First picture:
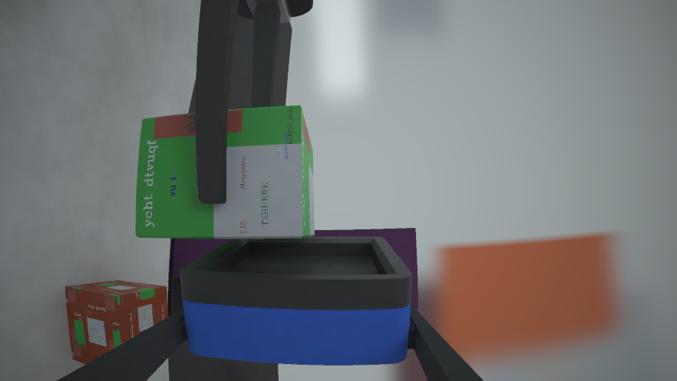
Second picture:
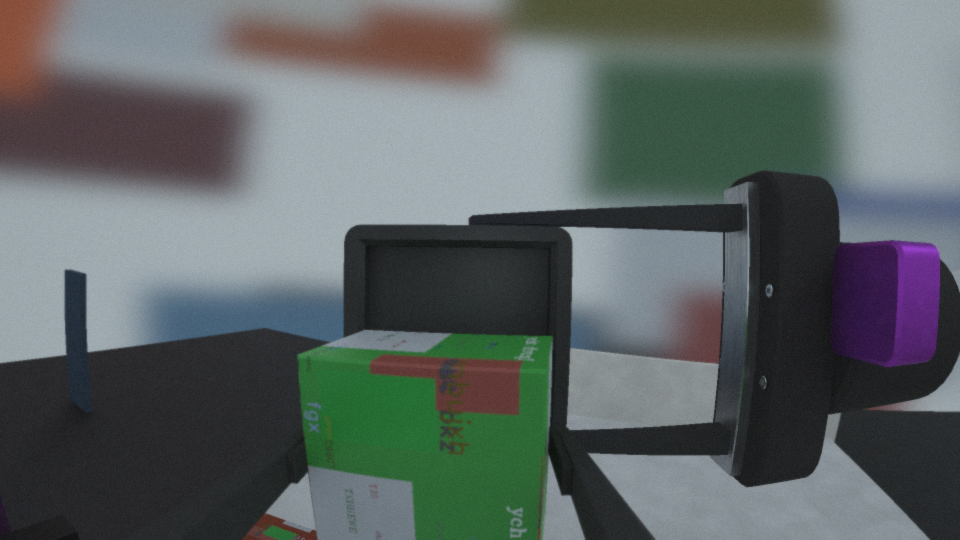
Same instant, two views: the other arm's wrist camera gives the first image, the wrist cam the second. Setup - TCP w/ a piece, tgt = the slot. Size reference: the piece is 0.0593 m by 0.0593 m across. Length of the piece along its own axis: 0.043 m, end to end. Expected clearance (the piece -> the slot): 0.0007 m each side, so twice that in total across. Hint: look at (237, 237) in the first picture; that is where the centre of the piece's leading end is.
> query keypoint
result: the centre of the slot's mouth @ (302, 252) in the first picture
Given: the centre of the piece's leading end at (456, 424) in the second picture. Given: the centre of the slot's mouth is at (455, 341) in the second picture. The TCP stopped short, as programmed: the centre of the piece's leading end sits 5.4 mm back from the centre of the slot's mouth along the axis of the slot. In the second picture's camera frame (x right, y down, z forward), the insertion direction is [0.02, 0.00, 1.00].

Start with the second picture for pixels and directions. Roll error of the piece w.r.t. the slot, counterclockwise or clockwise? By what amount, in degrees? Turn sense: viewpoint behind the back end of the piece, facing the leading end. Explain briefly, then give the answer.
Across its leading end, its midline runs from (371, 416) to (547, 429)
Matched to the slot, that would run from (371, 415) to (547, 430)
So it's rolled about 1° counterclockwise
Answer: Counterclockwise, 1°
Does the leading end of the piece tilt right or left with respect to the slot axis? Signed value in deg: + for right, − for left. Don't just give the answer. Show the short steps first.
Leading end at (456, 424)
30 mm back along its center line: (430, 462)
If it were straight, that would be at (448, 460)
The difference has a component of 17.8 px left
At about 3.85 px/mm, that's 17.8 / 3.85 = 4.6 mm
Its back end leans asin(4.6 / 30) = 9° that way, so its leading end points right
Answer: 9
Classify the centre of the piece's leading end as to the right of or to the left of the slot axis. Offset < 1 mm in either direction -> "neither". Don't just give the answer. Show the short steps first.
Leading end at (456, 424), slot at (455, 341)
Gap along the axis ≈ 5.4 mm
Pushed straight in, it lands at (457, 419)
Its miss has a component of 1.4 px right
Scale that way ≈ 3.08 px/mm
Offset = 1.4 / 3.08 = 0.5 mm
Answer: neither
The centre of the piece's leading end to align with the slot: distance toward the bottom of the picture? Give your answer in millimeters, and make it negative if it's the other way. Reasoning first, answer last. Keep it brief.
Leading end at (456, 424), slot at (455, 341)
Gap along the axis ≈ 5.4 mm
Pushed straight in, it lands at (457, 419)
Its miss has a component of 78.2 px toward the bottom of the picture
Scale that way ≈ 2.98 px/mm
Offset = 78.2 / 2.98 = 26.2 mm
Answer: -26.2
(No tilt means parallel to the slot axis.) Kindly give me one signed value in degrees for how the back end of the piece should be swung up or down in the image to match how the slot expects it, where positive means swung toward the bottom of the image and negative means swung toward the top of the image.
-2°
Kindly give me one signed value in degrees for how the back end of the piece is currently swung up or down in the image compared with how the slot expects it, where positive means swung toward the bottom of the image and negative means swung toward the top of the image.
+2°
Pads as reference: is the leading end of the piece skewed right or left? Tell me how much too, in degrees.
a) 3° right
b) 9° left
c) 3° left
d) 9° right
d
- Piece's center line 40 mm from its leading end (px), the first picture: (238, 141)
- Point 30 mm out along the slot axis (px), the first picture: (301, 176)
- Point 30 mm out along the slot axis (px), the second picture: (446, 358)
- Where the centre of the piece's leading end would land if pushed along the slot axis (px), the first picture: (238, 250)
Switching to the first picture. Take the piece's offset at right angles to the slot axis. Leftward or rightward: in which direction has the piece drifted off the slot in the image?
Leftward
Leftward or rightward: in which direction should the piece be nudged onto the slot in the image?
Rightward
